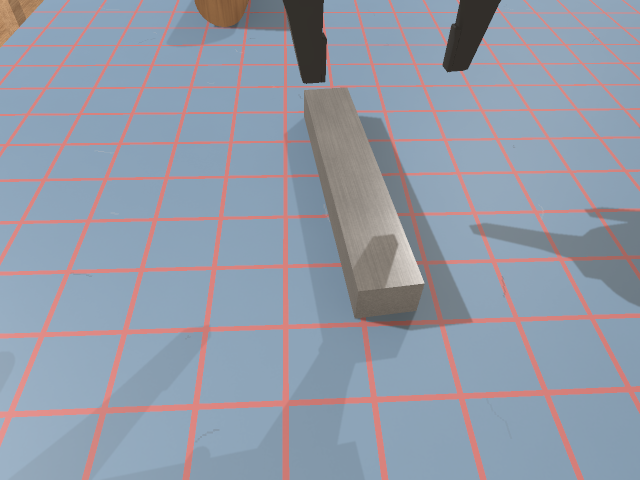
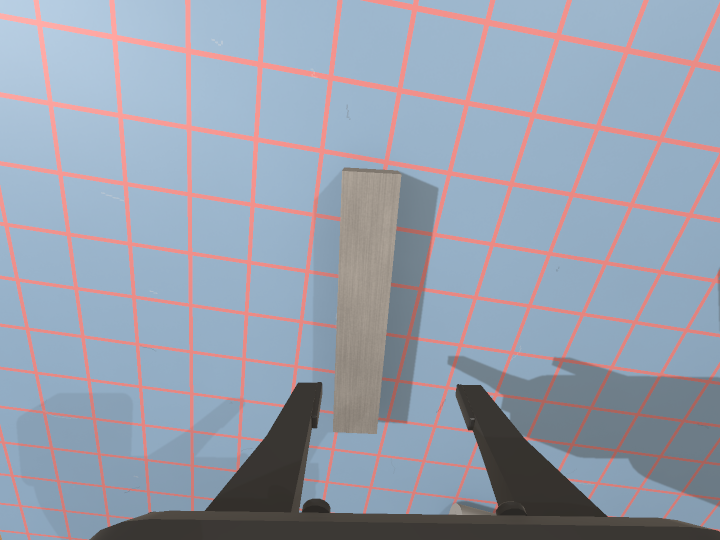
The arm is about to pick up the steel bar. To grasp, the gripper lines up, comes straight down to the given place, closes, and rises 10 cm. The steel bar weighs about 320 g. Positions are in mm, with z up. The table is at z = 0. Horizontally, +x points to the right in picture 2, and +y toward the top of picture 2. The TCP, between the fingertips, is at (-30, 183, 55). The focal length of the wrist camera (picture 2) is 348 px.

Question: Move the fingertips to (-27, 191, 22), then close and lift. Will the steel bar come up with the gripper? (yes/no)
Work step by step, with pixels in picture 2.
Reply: Open fingertips: (337, 315) and (444, 316)
Their height above the table: 22 mm
Way in: clear.
Between the pads: nothing. They close 7 mm short of it.
Answer: no
